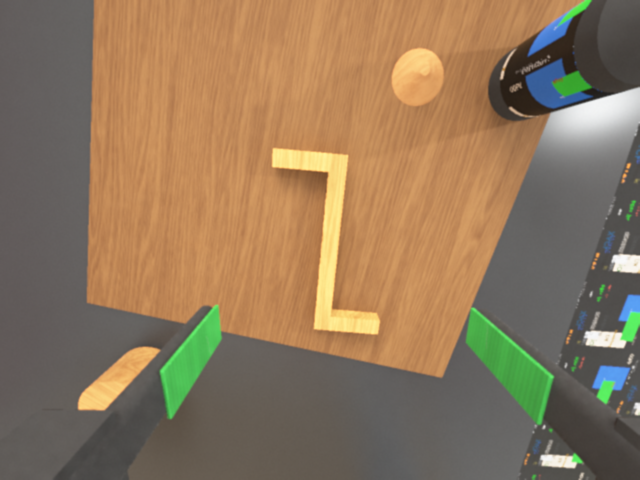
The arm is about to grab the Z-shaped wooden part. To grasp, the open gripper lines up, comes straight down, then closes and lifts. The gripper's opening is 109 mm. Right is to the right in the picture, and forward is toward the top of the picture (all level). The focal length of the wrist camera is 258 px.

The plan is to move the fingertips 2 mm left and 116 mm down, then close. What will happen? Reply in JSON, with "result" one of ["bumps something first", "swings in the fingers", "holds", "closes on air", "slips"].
{"result": "closes on air"}

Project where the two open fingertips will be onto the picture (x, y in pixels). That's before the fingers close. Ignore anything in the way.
[269, 249] and [393, 251]

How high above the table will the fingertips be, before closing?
17 mm

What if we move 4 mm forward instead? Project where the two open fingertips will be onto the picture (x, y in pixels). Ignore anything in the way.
[219, 313] and [469, 316]

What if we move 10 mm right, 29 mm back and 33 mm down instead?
[263, 336] and [448, 339]
